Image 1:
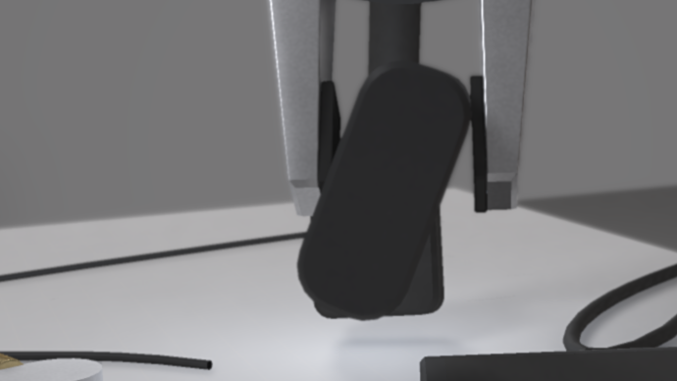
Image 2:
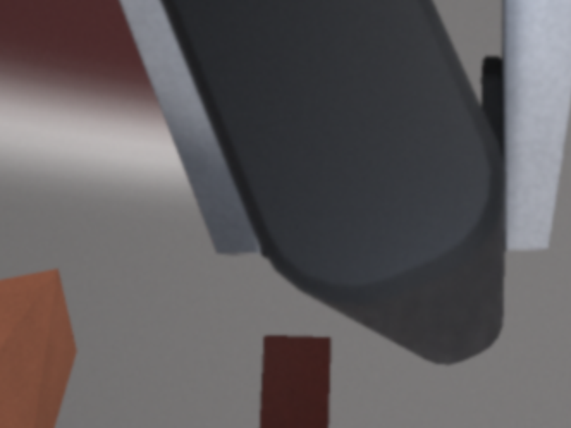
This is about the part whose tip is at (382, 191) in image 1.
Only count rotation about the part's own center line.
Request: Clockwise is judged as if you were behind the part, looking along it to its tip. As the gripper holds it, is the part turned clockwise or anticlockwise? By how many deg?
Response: Anticlockwise, 23°
